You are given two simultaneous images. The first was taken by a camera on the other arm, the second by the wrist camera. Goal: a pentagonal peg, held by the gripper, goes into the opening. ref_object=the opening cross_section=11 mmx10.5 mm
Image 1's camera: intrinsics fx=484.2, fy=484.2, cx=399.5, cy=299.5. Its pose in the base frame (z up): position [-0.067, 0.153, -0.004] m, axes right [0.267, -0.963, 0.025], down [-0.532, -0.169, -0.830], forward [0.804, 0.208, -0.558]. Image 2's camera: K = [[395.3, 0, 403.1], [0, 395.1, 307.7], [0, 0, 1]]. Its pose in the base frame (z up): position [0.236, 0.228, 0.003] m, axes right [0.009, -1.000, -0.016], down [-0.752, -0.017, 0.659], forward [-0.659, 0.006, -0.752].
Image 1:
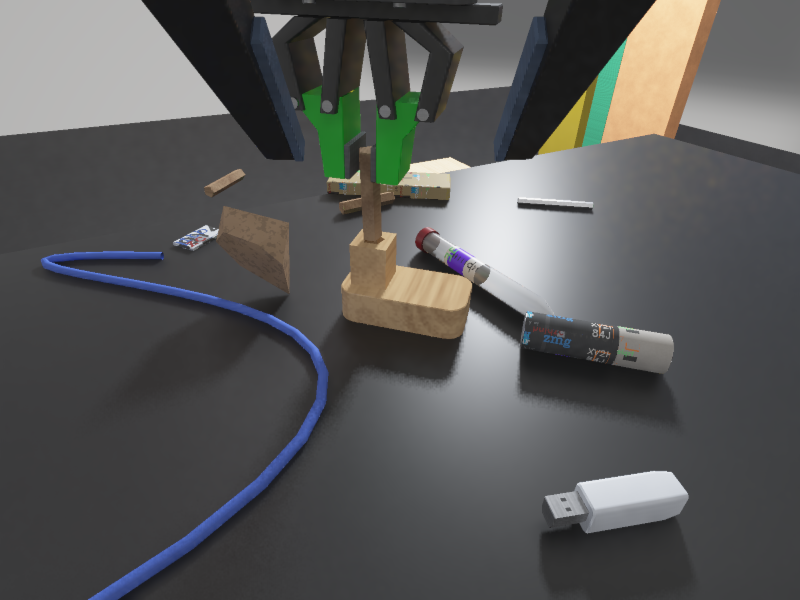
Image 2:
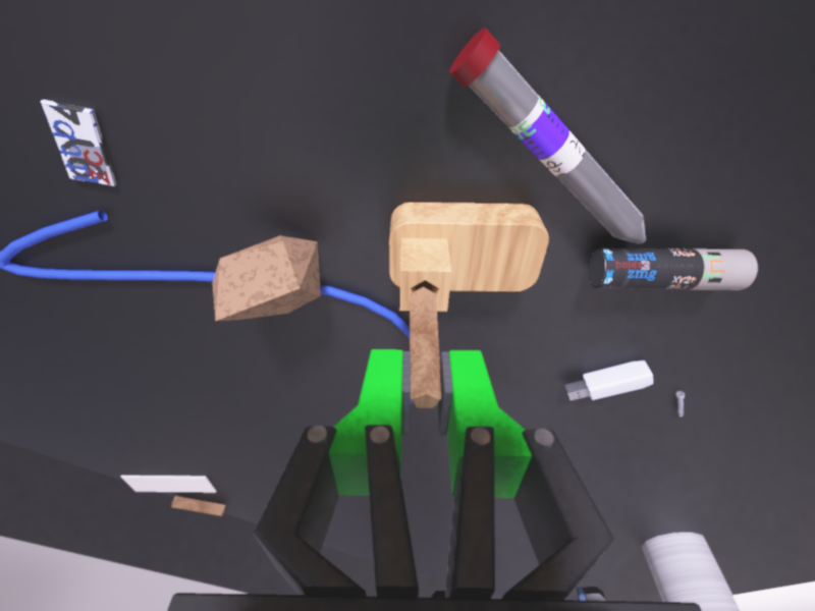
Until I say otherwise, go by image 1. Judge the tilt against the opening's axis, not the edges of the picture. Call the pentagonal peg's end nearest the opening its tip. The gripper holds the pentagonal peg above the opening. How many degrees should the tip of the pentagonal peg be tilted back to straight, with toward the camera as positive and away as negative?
+6°

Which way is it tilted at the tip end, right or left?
right

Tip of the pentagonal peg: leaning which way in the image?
Right
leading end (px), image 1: [371, 237]
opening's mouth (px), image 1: [373, 239]
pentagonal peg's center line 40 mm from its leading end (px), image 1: [368, 160]
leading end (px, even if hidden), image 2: [422, 295]
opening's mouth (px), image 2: [424, 291]
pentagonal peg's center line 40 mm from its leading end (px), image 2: [425, 387]
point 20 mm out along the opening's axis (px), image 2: [426, 328]
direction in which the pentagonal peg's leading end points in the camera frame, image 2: [0.01, -0.73, 0.68]
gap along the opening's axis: 1.4 mm
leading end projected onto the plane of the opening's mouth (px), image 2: [422, 293]
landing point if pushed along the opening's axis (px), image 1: [371, 239]

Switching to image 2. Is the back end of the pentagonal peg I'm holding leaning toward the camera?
No.

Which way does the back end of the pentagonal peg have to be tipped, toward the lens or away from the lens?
Toward the lens
